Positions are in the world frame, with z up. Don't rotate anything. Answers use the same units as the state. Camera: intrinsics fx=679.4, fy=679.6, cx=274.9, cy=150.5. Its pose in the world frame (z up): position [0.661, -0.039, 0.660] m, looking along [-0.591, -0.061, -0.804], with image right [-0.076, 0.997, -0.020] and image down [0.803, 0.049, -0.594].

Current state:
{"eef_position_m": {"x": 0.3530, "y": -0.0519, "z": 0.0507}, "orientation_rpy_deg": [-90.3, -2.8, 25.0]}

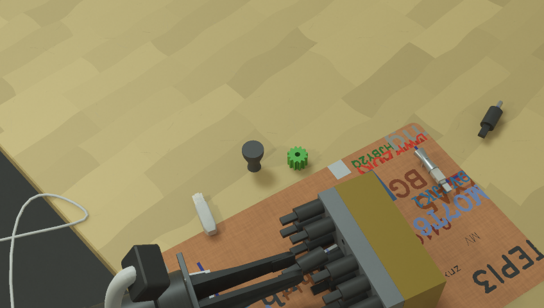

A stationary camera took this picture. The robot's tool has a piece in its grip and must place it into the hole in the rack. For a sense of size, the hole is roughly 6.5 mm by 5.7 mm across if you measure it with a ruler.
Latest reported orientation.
[-90.3, -2.8, 25.0]
